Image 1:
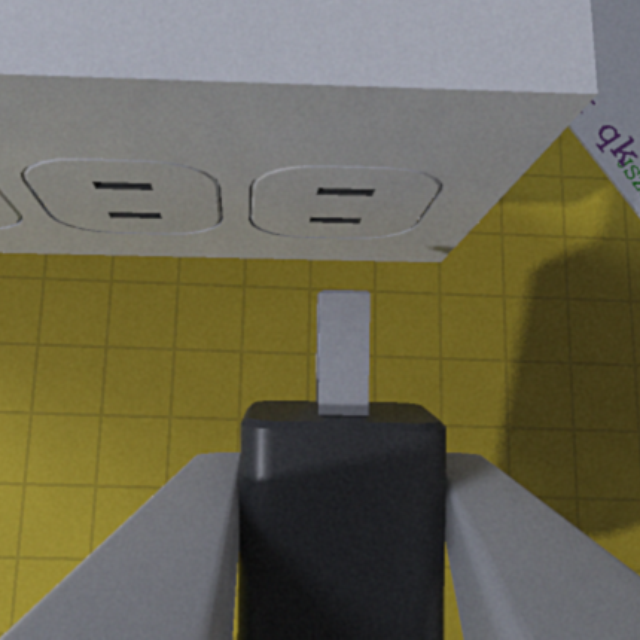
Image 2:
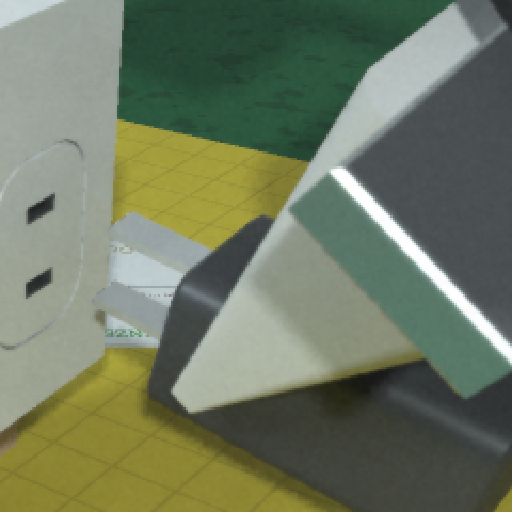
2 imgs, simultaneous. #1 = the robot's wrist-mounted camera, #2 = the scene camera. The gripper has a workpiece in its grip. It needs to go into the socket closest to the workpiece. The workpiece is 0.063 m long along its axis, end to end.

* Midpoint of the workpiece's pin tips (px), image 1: [342, 291]
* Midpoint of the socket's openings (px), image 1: [340, 206]
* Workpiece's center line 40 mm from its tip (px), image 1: [337, 586]
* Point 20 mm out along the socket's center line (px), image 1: [340, 347]
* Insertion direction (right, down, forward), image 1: [0.01, -0.98, 0.22]
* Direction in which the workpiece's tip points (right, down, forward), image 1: [0.02, -1.00, 0.02]
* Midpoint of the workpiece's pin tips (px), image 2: [109, 258]
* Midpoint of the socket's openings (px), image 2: [40, 246]
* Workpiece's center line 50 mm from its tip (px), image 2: [423, 416]
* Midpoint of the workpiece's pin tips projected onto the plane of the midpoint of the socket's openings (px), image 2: [40, 238]
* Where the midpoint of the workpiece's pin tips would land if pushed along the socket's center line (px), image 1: [341, 203]

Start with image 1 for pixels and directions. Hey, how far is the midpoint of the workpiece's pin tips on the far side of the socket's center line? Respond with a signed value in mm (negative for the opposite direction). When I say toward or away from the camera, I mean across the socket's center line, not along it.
-1

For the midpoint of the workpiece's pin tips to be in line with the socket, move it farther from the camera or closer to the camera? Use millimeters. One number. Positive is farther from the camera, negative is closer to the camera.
1

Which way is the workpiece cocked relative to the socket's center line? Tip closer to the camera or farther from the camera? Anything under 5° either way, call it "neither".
Closer

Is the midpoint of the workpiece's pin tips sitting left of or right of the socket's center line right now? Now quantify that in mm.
0 mm

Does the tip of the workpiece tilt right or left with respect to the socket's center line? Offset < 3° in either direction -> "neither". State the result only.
neither
